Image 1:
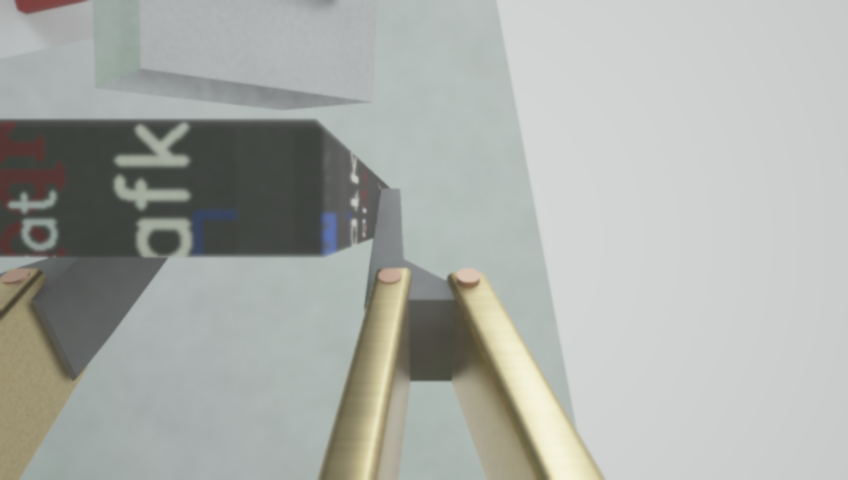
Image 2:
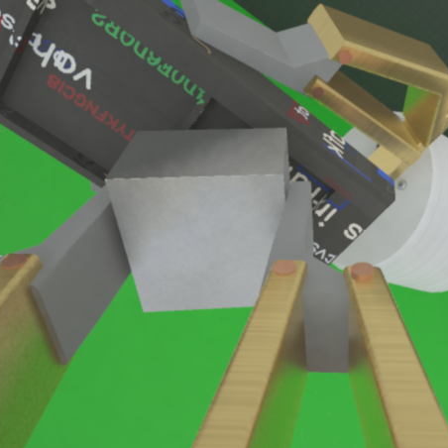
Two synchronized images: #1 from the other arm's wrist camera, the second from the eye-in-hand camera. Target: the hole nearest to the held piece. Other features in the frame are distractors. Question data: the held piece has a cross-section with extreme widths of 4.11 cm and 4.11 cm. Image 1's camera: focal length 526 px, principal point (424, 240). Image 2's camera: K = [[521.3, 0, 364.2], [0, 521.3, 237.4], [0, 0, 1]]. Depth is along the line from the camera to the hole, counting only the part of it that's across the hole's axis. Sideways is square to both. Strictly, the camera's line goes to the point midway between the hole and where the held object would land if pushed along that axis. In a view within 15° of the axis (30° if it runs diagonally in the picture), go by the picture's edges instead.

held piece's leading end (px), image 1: (230, 95)
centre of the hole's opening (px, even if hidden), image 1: (188, 158)
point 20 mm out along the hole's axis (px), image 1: (186, 53)
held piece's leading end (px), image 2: (222, 193)
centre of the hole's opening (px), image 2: (235, 196)
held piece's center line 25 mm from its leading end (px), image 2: (210, 239)
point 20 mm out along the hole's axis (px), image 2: (220, 227)
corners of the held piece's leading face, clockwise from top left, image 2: (137, 131), (286, 127), (294, 246), (166, 251)
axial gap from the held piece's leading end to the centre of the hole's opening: 13 mm
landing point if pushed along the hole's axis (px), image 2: (232, 174)
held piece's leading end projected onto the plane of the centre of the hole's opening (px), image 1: (231, 161)

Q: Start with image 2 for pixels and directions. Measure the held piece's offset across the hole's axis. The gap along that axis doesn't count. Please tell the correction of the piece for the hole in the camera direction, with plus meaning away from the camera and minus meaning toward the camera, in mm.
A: +7 mm

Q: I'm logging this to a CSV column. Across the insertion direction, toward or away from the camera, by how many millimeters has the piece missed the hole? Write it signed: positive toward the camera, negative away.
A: 7

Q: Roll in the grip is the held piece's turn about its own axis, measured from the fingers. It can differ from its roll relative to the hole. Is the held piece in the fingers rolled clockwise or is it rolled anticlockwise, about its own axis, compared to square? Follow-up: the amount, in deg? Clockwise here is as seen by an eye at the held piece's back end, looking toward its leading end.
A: 0 deg

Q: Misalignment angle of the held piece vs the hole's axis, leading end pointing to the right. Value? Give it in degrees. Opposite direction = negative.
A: -7

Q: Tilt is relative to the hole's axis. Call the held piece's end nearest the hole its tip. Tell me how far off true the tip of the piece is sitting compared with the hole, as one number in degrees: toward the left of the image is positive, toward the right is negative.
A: 7°

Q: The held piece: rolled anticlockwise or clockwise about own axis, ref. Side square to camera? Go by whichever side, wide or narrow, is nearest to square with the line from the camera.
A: anticlockwise

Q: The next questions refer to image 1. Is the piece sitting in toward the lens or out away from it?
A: out

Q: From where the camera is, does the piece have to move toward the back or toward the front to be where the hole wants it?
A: front
